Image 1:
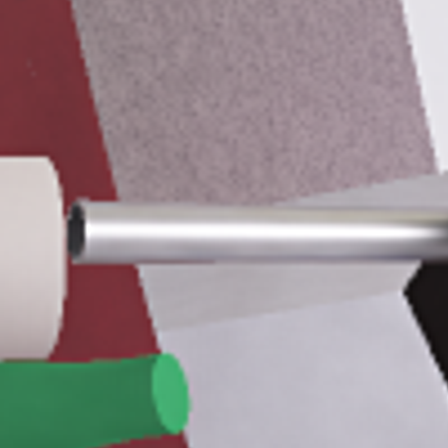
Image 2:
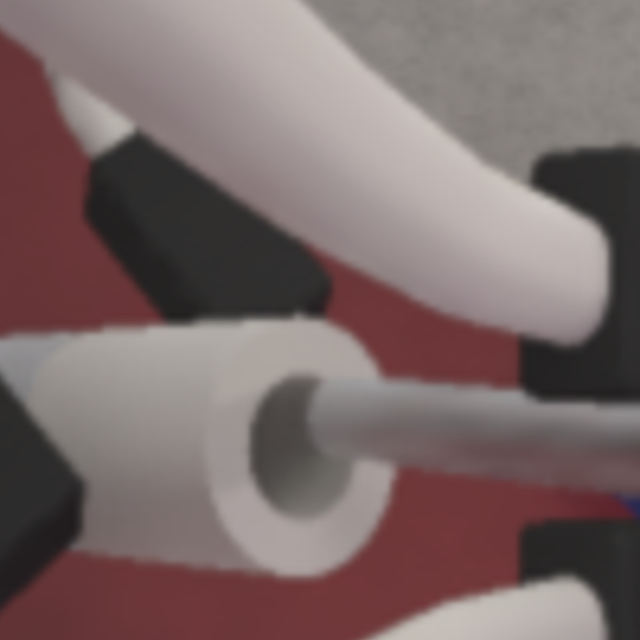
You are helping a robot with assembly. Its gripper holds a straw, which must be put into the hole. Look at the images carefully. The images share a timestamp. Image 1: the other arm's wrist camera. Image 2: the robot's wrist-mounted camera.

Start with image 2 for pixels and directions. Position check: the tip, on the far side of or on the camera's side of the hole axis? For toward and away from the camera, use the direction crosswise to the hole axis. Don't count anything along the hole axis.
far side

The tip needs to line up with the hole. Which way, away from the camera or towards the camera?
towards

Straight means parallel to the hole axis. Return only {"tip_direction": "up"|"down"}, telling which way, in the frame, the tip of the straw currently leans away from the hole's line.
{"tip_direction": "up"}

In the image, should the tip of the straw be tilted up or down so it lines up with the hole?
down

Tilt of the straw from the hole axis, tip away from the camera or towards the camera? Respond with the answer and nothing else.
towards

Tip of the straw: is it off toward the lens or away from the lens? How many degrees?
Toward the lens, 2°
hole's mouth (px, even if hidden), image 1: (40, 257)
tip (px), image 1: (75, 231)
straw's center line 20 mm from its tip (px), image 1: (299, 233)
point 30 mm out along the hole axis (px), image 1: (378, 257)
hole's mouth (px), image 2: (303, 447)
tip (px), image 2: (338, 416)
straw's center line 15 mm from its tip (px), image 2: (475, 431)
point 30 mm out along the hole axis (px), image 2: (583, 453)
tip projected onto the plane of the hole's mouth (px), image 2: (317, 416)
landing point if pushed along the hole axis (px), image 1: (43, 231)

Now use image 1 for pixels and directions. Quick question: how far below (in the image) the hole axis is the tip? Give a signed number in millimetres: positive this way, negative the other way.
-2.0

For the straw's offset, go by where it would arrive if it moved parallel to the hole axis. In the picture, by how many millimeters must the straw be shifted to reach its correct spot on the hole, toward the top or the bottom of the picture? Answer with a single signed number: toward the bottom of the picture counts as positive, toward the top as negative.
+2.0 mm
